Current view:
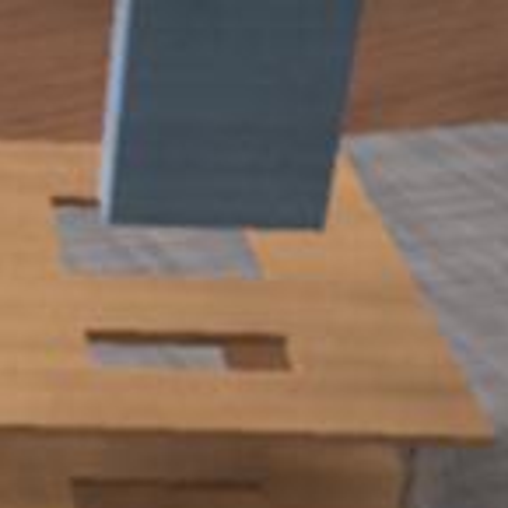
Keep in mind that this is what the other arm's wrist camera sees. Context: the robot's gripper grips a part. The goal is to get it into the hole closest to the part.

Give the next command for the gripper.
It's lined up and straight, so guide it straight in.
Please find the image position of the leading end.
(209, 211)
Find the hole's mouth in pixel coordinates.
(191, 350)
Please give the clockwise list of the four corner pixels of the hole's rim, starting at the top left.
(83, 328), (286, 334), (302, 372), (91, 366)
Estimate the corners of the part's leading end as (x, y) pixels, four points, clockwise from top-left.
(97, 191), (309, 198), (325, 232), (106, 225)
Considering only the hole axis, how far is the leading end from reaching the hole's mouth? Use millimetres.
18 mm
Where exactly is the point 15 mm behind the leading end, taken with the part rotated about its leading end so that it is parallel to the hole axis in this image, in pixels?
(227, 83)
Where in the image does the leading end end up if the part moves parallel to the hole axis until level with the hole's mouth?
(191, 350)
